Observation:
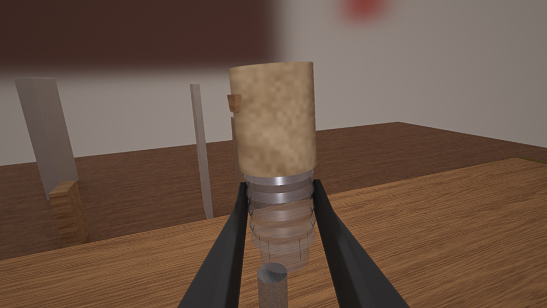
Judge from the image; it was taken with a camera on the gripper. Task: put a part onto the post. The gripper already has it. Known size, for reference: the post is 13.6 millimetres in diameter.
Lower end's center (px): (285, 257)
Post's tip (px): (272, 272)
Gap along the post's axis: 3.3 mm
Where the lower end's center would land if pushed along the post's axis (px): (285, 263)
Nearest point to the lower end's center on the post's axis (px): (271, 265)
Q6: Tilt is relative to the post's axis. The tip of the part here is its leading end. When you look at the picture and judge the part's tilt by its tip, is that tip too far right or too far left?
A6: The tip is too far right.
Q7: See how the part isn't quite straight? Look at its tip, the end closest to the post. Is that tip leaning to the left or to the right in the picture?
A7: Right
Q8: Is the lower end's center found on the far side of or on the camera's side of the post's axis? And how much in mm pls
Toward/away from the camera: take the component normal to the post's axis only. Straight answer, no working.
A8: Far side, 5.5 mm
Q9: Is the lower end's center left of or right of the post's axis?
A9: Right
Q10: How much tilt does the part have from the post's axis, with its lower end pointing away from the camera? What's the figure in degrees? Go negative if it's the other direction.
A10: -1
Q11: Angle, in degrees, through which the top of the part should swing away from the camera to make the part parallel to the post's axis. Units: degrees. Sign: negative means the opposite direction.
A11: -1
